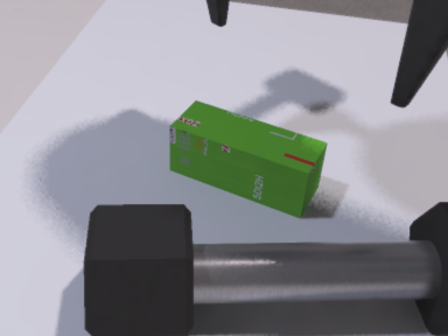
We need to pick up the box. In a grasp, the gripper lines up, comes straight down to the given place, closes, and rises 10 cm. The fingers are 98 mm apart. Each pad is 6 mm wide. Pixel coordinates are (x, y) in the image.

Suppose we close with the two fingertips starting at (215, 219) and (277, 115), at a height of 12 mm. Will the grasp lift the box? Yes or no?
Yes
